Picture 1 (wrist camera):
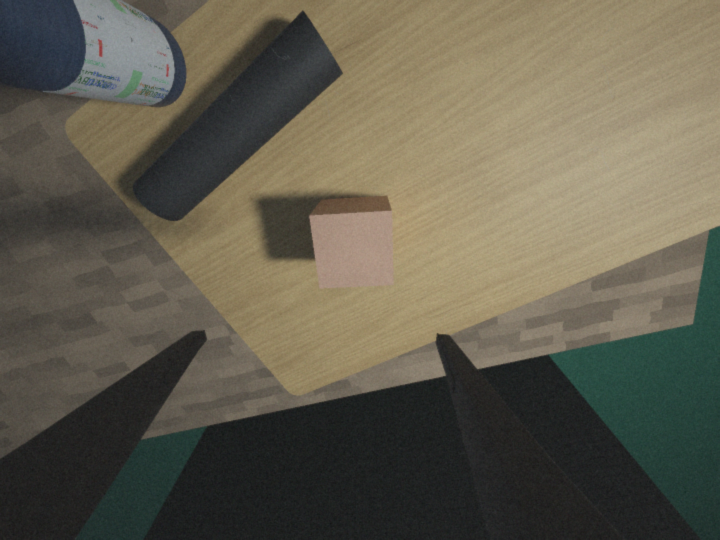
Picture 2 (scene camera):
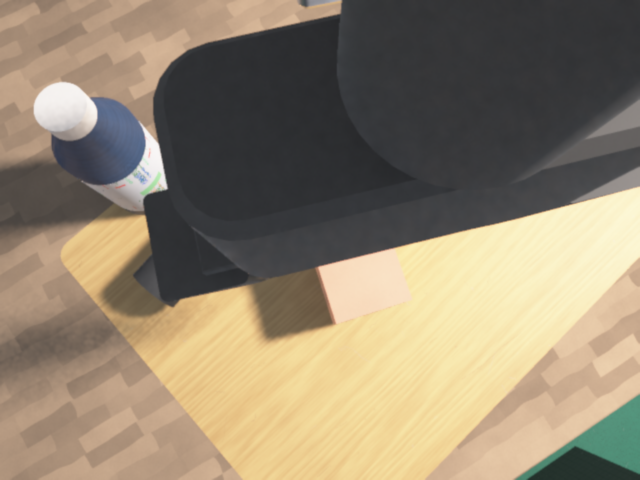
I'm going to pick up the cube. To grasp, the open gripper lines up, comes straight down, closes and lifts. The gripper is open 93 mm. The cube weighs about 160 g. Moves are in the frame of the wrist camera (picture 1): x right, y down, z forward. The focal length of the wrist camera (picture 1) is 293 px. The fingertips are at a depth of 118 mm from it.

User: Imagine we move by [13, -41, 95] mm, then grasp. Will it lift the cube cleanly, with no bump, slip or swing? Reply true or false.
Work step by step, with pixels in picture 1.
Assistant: Open fingertips: [291, 249] and [419, 250]
Their height above the table: 53 mm
Way in: clear.
The fingers overlap it by 4 mm from their tips.
Width at the pads: 56 mm
Once gripped, the pads press on it head-on.
Weight: about 160 g
Center of mass: [355, 239], 0 mm horizontally from the middle of where it's gripped
The pads can hold that.
Answer: true

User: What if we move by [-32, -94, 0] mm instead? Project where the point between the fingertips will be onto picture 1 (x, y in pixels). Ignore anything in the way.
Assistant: [239, 103]

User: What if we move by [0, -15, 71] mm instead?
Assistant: [335, 288]
